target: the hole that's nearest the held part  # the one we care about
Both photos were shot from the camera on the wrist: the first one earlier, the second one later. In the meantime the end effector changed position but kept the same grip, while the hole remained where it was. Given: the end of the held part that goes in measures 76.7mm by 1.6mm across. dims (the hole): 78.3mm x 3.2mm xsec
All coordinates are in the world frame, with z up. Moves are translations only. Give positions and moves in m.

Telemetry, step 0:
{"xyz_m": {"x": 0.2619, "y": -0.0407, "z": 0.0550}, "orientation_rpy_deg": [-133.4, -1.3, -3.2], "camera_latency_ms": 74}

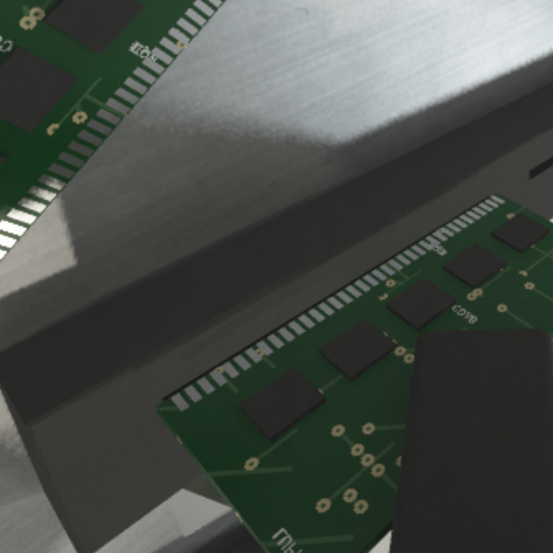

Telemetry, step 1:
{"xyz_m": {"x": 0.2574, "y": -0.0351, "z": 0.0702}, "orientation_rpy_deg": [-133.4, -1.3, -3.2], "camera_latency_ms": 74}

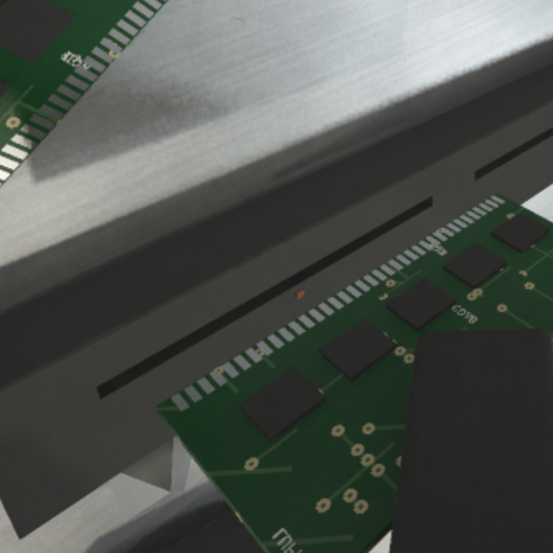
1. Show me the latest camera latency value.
74 ms
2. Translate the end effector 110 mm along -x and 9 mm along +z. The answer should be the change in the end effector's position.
{"x": -0.1100, "y": 0.0000, "z": 0.0090}
